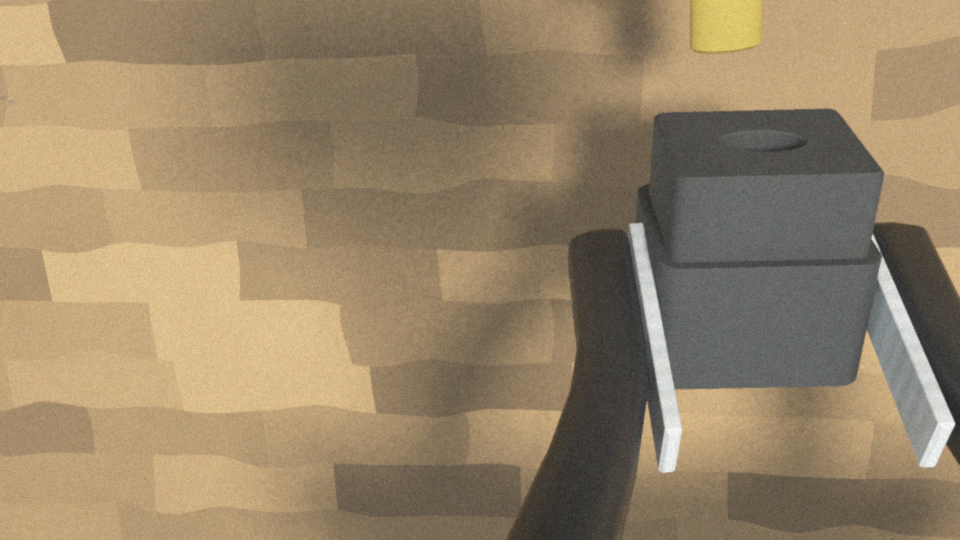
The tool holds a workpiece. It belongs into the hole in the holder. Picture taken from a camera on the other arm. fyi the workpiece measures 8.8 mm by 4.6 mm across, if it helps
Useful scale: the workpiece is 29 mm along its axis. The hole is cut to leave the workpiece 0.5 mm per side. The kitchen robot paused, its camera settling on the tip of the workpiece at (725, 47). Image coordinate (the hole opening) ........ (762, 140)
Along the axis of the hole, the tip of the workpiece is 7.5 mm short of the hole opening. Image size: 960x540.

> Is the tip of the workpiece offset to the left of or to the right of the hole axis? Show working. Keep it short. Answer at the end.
Leading end at (725, 47), hole at (762, 140)
Gap along the axis ≈ 7.5 mm
Pushed straight in, it lands at (719, 103)
Its miss has a component of 47.1 px to the left
Scale that way ≈ 8.28 px/mm
Offset = 47.1 / 8.28 = 5.7 mm
Answer: left
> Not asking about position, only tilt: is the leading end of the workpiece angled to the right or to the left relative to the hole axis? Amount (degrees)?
4 degrees right
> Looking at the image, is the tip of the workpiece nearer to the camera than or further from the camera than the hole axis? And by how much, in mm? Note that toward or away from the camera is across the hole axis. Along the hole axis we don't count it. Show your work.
Leading end at (725, 47), hole at (762, 140)
Gap along the axis ≈ 7.5 mm
Pushed straight in, it lands at (719, 103)
Its miss has a component of 33.4 px further from the camera
Scale that way ≈ 3.2 px/mm
Offset = 33.4 / 3.2 = 10.4 mm
Answer: 10.4 mm further
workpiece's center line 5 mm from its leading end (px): (726, 8)
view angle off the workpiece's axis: 70 degrees
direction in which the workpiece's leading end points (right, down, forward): [0.11, 0.85, 0.52]
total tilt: 5 degrees
